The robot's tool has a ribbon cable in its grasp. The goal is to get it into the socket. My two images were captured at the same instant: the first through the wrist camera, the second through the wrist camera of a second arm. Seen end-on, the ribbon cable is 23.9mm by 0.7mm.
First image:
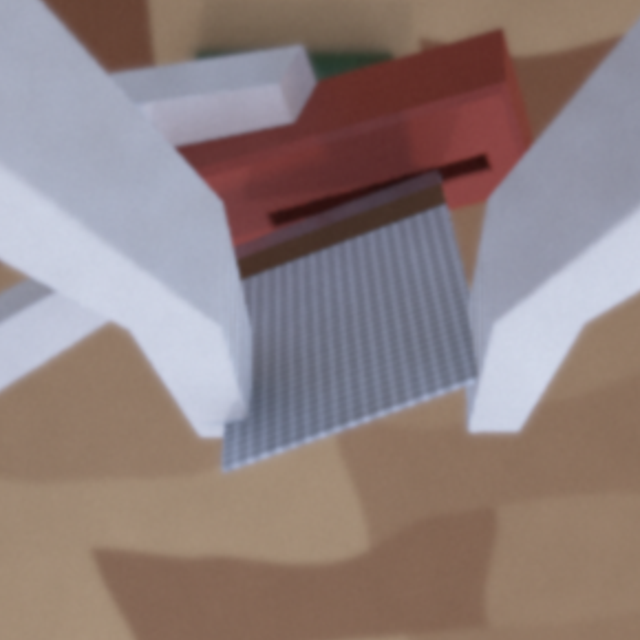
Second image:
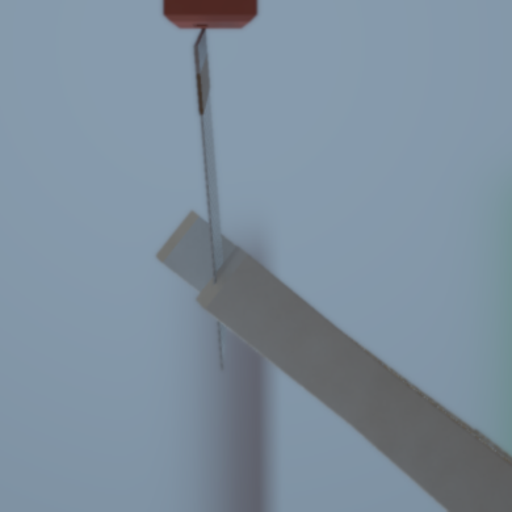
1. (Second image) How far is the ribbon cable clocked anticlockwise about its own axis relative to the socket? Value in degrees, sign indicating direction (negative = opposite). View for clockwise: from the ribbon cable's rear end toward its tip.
3

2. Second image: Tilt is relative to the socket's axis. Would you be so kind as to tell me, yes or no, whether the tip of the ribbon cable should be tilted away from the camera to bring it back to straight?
Yes

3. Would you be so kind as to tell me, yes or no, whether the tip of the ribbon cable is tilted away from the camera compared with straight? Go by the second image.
No
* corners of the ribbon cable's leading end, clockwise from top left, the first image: (236, 245), (434, 170), (436, 176), (238, 251)
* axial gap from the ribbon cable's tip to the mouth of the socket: 2 mm
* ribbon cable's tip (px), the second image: (200, 36)

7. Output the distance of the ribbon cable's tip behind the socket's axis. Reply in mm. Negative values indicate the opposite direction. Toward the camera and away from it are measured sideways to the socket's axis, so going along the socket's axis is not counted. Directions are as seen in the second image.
-5
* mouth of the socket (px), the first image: (377, 192)

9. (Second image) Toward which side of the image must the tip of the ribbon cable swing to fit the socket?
Right

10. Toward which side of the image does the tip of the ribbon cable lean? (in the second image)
Left
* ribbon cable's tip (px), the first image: (335, 211)
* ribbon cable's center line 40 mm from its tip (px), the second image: (219, 284)

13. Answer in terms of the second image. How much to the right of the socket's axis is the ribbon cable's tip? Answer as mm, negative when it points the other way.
0
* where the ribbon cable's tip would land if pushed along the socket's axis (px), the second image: (200, 25)
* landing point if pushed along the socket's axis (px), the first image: (336, 204)
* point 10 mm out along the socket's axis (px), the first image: (373, 235)
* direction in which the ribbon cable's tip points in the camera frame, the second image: [-0.08, -0.99, -0.12]

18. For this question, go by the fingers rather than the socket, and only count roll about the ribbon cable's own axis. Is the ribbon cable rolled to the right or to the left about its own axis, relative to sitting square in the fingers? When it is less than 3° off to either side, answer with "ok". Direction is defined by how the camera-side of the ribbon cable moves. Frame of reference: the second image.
left
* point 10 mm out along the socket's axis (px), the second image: (200, 88)
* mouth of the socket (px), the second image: (200, 26)
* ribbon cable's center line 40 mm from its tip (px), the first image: (350, 375)

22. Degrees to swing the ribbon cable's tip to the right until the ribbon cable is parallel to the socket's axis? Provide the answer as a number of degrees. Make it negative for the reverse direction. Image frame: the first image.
5

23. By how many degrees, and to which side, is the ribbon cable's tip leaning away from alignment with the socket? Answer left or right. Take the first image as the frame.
5 degrees, left
